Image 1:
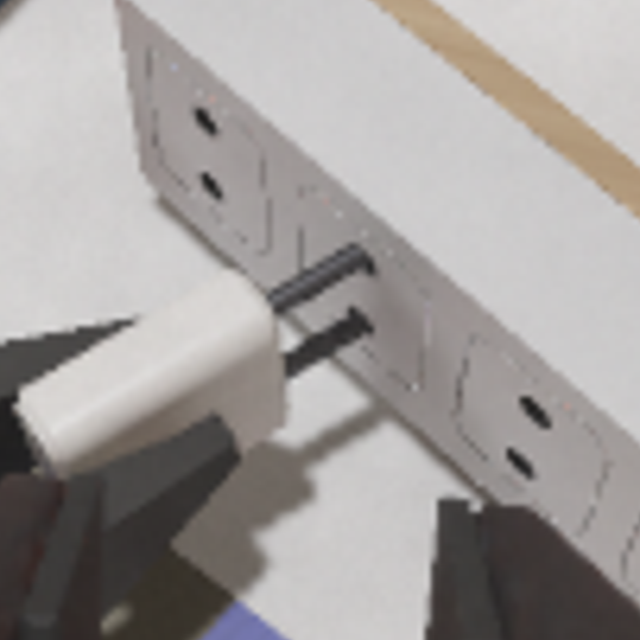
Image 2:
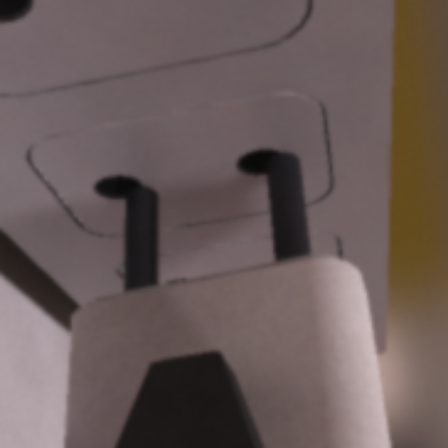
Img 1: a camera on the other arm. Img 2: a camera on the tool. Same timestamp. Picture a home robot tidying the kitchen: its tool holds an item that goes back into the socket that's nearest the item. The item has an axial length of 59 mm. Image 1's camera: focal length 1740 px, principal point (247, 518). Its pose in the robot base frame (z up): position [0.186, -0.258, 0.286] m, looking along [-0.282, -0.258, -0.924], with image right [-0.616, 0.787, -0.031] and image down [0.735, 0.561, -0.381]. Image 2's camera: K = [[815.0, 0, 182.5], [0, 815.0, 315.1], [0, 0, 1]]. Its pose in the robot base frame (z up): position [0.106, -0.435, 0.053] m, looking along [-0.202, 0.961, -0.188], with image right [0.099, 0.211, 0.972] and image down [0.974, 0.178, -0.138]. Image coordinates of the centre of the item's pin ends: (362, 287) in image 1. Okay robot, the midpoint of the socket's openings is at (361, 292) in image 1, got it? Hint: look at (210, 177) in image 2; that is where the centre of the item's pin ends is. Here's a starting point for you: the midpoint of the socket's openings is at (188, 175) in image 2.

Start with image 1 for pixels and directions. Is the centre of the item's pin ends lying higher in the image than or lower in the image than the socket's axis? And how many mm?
0.4 mm higher
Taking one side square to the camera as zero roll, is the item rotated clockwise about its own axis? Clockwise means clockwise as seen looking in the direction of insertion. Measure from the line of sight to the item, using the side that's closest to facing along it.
No
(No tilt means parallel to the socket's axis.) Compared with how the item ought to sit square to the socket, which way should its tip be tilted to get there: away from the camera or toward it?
Away from the camera
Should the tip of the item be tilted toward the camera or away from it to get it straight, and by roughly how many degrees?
Away from the camera, 4.2°
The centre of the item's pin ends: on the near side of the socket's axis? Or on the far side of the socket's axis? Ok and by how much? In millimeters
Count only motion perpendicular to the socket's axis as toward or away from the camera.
2.8 mm to the near side
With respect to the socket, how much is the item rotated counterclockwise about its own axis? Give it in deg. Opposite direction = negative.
5.4
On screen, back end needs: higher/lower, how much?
Lower, 9.9°
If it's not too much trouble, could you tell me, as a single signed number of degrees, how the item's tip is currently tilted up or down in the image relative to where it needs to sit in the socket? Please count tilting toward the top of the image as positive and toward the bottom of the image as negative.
-9.9°
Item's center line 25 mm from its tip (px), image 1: (232, 365)
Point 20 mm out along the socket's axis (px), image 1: (273, 369)
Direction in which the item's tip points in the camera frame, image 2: [-0.02, -0.86, 0.50]
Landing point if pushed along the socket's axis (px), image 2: (210, 173)
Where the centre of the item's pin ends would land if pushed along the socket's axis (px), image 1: (365, 285)
